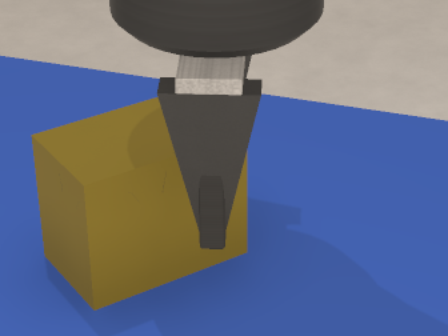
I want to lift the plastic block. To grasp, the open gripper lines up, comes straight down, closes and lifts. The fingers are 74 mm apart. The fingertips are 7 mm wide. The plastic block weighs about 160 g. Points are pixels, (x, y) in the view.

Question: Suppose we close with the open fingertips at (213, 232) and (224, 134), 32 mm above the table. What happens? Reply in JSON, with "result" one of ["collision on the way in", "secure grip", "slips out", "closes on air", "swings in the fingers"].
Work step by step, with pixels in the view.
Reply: Way in: clear.
The fingers overlap it by 26 mm from their tips.
They meet a corner or a slope.
That's too steep for friction to hold.
Answer: {"result": "slips out"}
